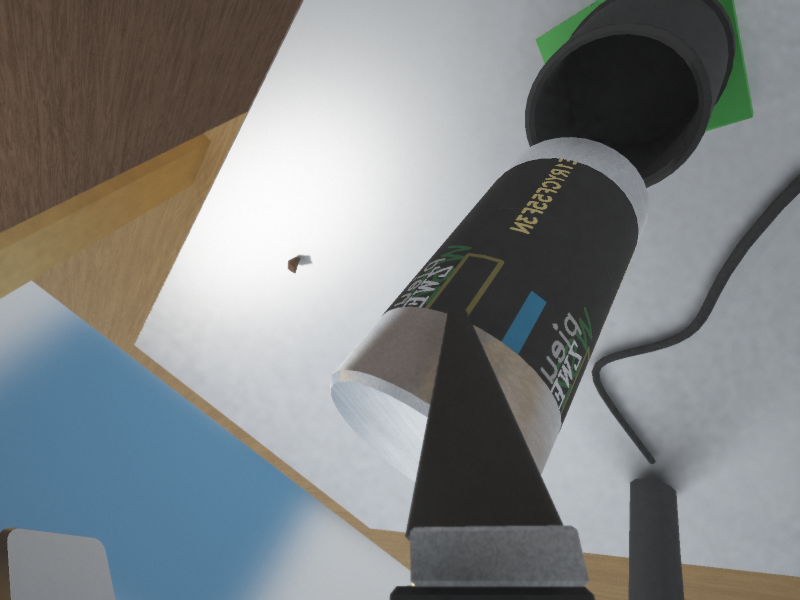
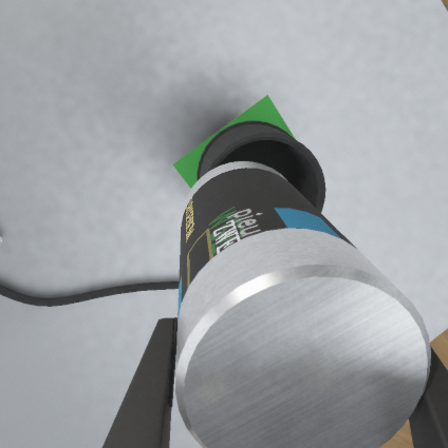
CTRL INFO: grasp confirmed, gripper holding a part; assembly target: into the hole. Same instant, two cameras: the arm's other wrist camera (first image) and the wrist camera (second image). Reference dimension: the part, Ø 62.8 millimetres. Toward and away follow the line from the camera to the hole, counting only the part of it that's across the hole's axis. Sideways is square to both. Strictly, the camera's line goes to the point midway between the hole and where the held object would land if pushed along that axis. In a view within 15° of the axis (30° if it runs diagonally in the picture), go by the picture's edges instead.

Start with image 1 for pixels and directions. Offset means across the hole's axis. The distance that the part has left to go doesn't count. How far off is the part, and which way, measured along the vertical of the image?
19.3 mm toward the bottom
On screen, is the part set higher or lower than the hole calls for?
lower
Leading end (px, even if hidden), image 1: [568, 204]
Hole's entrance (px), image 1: [605, 121]
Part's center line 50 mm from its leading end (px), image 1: [524, 274]
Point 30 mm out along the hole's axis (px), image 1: [585, 152]
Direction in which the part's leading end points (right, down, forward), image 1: [0.55, -0.66, 0.51]
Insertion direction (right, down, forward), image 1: [0.55, -0.66, 0.51]
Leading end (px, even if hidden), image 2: [241, 220]
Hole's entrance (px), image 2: [264, 196]
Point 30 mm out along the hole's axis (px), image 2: [273, 210]
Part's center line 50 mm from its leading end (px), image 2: [255, 257]
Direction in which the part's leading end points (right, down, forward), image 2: [-0.09, -0.36, 0.93]
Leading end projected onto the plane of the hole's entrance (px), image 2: [233, 199]
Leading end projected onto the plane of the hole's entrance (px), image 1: [595, 160]
